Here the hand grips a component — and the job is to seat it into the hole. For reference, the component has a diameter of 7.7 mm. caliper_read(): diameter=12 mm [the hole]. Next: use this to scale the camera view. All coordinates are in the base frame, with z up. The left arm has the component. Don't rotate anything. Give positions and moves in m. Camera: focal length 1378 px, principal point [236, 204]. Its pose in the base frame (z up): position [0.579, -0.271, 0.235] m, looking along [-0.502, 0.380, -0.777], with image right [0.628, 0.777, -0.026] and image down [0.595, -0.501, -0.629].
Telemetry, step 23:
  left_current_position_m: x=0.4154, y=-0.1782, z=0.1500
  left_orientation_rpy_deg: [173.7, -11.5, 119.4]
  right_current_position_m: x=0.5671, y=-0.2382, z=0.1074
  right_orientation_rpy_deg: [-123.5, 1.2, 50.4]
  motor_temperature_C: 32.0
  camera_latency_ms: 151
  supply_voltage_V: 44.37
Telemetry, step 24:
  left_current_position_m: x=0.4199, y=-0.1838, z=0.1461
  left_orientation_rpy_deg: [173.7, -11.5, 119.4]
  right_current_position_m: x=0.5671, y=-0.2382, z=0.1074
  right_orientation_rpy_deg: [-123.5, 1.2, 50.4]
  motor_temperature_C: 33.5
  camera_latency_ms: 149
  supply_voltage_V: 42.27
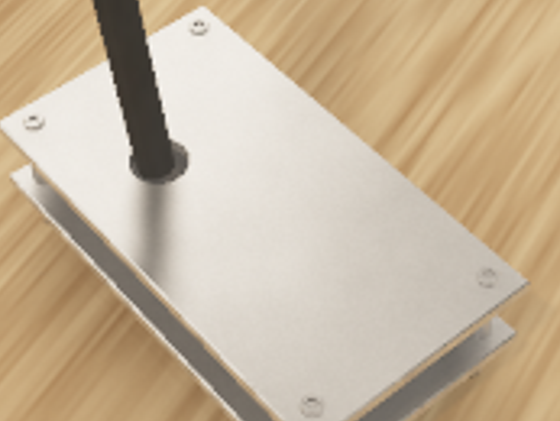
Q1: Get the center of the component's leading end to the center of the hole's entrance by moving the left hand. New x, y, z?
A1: x=0.4192, y=-0.1824, z=0.1456
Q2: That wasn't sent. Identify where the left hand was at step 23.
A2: x=0.4154, y=-0.1782, z=0.1500
